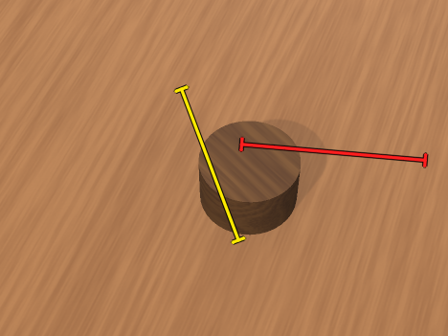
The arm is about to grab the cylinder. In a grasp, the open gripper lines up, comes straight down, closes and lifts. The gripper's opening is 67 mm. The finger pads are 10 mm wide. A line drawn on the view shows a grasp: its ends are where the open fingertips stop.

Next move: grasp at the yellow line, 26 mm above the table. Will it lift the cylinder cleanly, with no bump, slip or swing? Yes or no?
No
